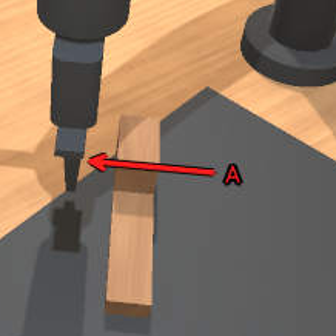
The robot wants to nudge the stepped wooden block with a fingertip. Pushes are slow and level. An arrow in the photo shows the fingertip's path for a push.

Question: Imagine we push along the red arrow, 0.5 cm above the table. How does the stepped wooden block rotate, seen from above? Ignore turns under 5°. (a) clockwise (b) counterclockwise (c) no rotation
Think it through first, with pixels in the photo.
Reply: The push goes from (212, 172) to (91, 161).
In the photo, it goes mostly left.
The center of mass is at (133, 195). Projected to the push's height, it's at (132, 205).
The push's line passes above the center of mass.
Pushing left, above the center of mass, turns it counterclockwise.
Answer: b
